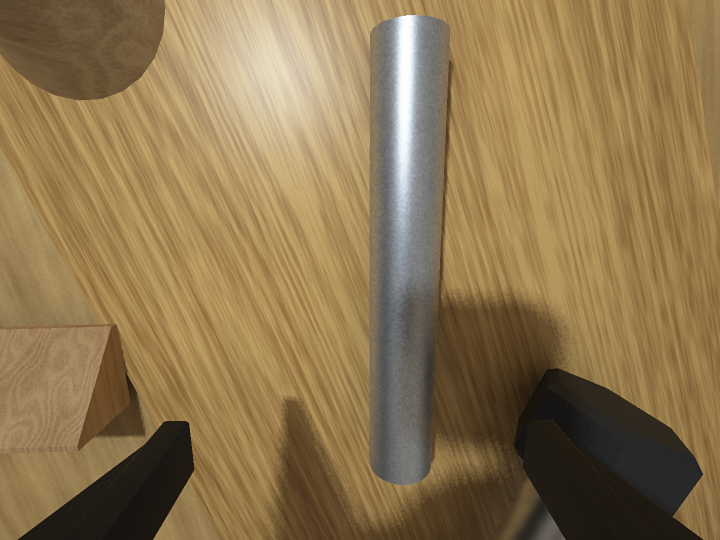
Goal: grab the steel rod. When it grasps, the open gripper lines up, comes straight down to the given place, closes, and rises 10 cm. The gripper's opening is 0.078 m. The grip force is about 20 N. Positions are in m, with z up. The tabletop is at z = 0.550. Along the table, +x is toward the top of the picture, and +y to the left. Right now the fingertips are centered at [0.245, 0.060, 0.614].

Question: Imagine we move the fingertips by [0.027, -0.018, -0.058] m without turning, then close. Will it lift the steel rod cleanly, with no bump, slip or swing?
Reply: Yes

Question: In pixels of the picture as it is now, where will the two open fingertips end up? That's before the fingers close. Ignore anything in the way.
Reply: [302, 275] and [508, 275]

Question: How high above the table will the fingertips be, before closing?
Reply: 0.006 m
